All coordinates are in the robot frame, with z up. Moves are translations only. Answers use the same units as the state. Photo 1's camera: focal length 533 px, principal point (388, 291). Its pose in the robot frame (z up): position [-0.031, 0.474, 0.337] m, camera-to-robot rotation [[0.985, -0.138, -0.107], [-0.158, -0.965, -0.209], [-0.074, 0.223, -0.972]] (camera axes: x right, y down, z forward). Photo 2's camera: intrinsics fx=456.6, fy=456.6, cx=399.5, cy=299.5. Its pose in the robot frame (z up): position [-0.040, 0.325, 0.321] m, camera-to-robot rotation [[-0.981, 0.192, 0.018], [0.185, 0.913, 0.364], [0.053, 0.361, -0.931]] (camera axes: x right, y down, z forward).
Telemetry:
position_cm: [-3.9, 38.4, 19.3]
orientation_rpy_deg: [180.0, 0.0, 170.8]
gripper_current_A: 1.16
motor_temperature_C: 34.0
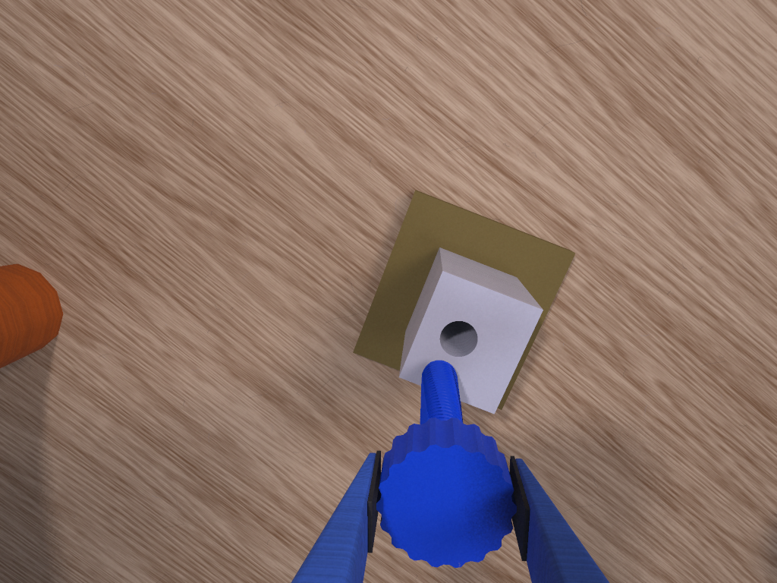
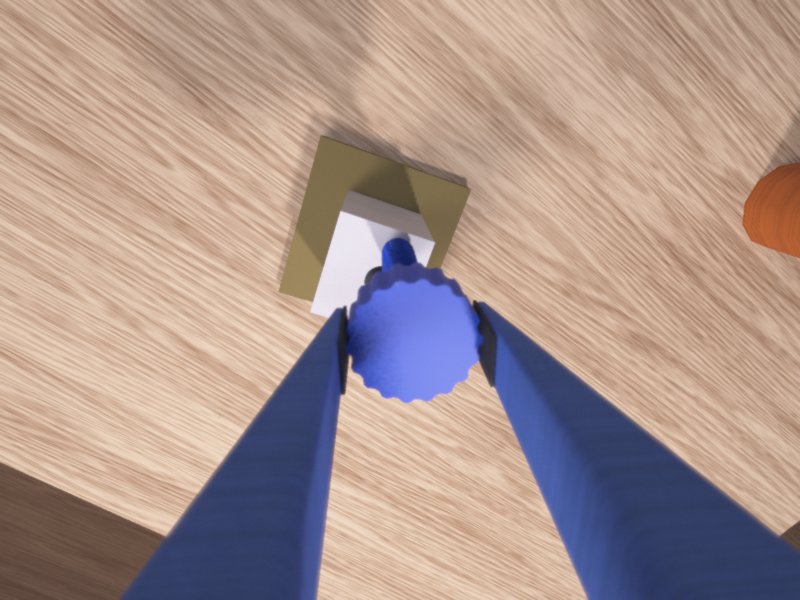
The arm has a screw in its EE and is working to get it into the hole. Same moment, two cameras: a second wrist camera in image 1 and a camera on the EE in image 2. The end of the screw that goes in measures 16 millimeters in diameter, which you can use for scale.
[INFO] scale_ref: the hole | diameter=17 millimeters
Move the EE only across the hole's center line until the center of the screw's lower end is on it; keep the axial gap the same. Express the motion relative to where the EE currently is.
[1.1, 1.4, 0.0]
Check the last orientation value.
[180.0, 0.0, 170.8]
